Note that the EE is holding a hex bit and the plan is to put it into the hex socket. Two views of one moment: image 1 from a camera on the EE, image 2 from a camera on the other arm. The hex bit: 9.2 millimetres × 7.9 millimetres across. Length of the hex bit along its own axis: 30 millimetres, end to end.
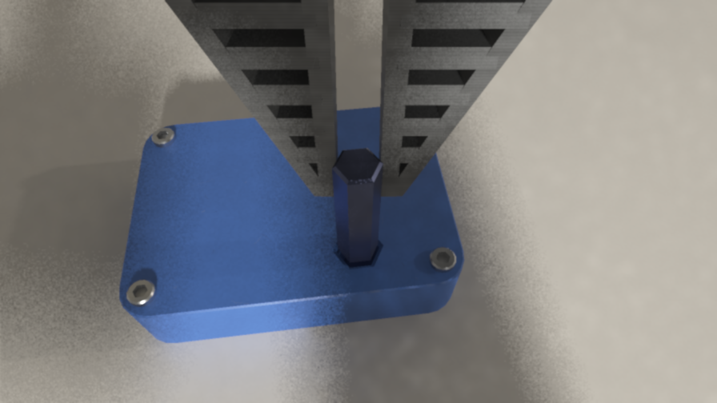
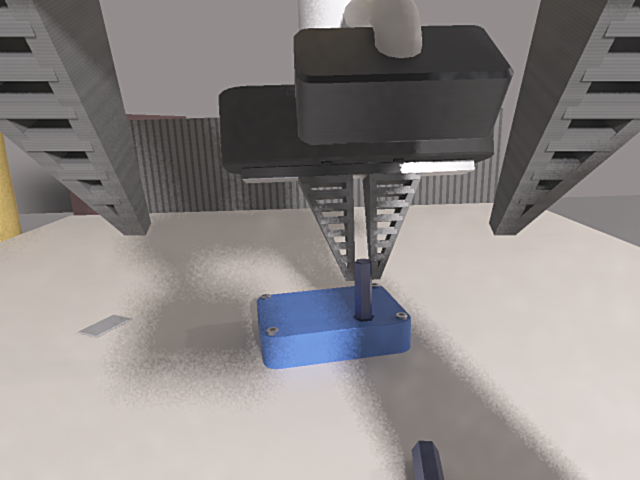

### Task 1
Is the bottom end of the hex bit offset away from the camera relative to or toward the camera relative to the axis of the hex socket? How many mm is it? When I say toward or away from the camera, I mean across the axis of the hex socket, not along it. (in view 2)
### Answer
Away, 0.2 mm
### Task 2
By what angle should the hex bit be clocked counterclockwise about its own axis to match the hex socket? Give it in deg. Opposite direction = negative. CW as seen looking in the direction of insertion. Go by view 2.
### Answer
0
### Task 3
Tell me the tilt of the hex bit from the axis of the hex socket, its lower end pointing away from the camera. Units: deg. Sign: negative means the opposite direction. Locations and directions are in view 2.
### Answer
0
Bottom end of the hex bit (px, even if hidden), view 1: (357, 247)
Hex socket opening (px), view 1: (358, 248)
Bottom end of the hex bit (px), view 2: (363, 316)
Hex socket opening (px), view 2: (363, 317)
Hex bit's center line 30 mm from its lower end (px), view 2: (363, 260)
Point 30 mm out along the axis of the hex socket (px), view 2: (363, 261)
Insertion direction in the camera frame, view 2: [0.03, 0.97, 0.26]
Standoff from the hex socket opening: 0.2 mm
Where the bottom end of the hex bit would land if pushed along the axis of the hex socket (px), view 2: (363, 316)
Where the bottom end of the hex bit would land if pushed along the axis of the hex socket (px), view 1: (357, 247)
